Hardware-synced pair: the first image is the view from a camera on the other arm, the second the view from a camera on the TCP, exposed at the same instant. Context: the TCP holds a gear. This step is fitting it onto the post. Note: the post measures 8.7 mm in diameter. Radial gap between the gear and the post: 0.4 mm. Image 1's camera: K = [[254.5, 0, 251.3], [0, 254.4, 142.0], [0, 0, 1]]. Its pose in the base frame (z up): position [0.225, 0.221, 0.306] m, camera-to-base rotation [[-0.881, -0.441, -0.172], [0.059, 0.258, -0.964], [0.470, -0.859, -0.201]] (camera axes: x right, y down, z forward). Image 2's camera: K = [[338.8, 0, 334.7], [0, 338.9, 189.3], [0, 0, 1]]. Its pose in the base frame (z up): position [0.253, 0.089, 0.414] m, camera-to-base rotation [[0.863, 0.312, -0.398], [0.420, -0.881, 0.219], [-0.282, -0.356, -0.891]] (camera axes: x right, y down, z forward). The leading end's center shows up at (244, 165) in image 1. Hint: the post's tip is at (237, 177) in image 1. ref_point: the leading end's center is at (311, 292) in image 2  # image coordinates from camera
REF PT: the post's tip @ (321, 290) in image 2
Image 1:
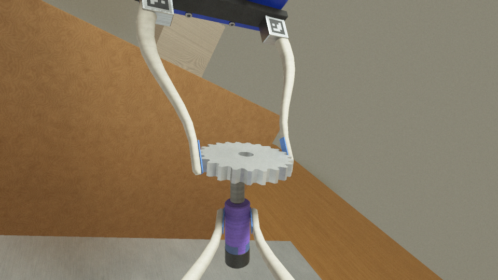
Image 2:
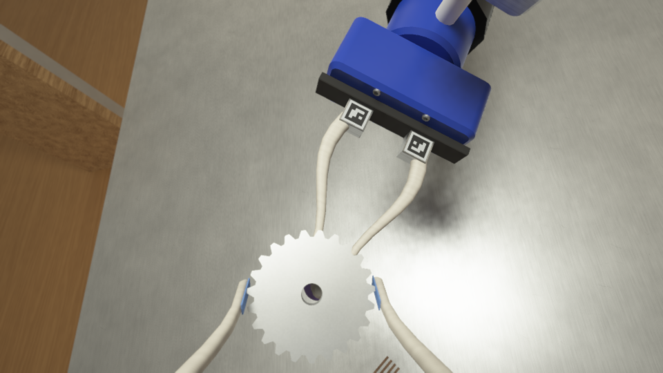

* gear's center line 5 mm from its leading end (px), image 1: (245, 157)
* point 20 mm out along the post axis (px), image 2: (325, 297)
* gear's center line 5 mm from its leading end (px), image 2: (311, 293)
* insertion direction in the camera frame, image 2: [-0.13, 0.15, 0.98]
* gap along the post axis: 6.7 mm
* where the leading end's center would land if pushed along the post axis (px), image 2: (311, 290)
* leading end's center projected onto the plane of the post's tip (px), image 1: (244, 176)

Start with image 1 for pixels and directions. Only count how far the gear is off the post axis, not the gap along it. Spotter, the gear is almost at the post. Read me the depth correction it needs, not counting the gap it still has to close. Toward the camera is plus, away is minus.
+2.2 mm

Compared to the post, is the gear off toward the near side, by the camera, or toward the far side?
Toward the far side, 2.2 mm.

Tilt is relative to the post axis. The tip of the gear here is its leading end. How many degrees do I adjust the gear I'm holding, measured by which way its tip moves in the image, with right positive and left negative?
5°
